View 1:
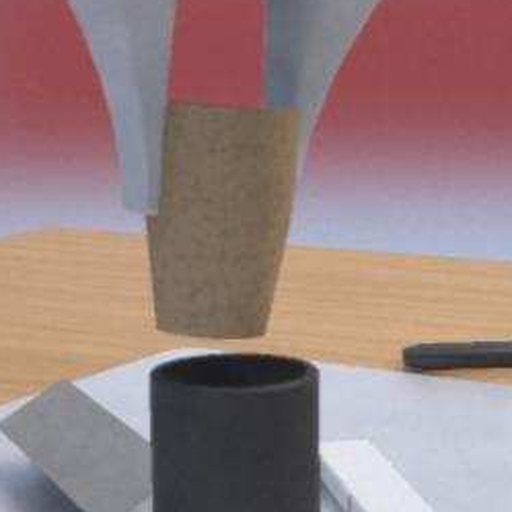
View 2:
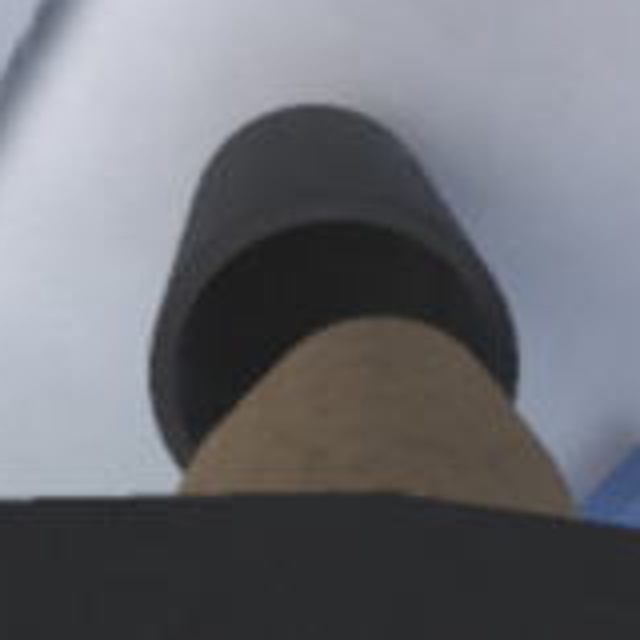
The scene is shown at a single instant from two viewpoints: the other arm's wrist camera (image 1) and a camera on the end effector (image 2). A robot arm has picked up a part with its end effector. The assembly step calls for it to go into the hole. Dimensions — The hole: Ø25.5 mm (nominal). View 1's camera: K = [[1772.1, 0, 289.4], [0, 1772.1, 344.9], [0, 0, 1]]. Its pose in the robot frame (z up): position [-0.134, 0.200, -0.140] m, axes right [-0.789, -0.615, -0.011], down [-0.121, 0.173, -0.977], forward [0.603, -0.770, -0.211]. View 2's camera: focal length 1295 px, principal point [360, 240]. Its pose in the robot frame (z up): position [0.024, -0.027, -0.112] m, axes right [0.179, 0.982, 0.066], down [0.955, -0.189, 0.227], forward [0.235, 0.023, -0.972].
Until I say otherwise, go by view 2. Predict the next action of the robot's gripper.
Tilt the part's tail end 6° right, pivoting on its leading end. Move the part 2.5 mm left and 2.9 mm towards the camera. Then push it straight in.
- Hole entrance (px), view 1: [234, 370]
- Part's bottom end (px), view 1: [211, 330]
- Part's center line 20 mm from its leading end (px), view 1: [218, 214]
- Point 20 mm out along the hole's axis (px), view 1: [232, 256]
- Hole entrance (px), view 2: [335, 377]
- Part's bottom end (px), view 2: [380, 438]
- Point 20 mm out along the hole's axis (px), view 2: [350, 480]
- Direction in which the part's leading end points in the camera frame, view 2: [0.04, -0.23, 0.97]
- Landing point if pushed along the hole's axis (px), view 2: [373, 405]
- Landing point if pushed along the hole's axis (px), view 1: [211, 371]
